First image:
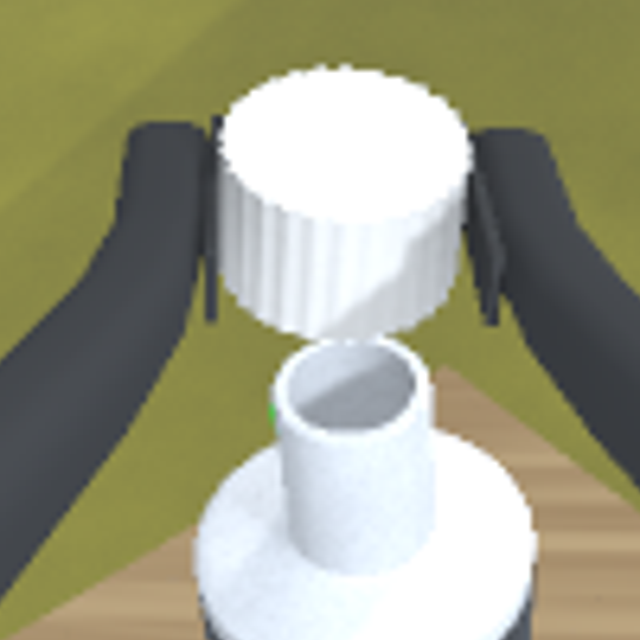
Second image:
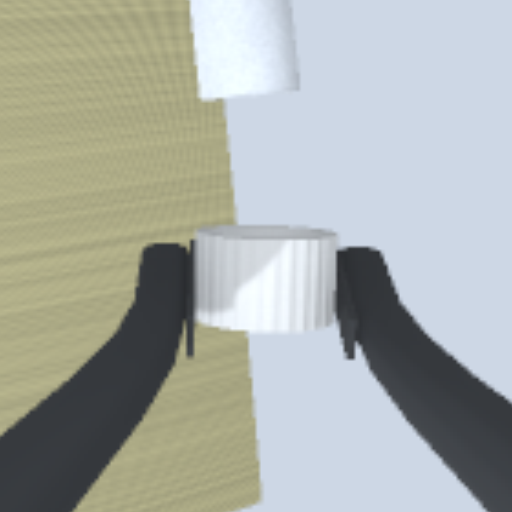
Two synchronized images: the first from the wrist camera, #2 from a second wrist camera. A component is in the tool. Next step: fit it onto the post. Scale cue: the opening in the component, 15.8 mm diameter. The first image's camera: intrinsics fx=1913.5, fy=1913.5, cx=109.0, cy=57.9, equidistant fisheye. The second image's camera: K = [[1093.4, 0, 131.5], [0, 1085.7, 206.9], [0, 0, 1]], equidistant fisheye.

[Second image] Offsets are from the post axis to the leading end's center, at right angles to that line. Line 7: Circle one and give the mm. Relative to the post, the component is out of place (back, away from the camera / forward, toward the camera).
Forward, toward the camera, 4.4 mm
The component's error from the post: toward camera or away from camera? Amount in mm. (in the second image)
Toward camera, 4.4 mm.
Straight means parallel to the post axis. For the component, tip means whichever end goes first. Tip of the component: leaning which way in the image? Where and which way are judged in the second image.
Right
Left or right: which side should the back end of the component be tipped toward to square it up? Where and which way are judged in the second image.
Right
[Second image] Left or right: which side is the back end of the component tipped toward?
Left
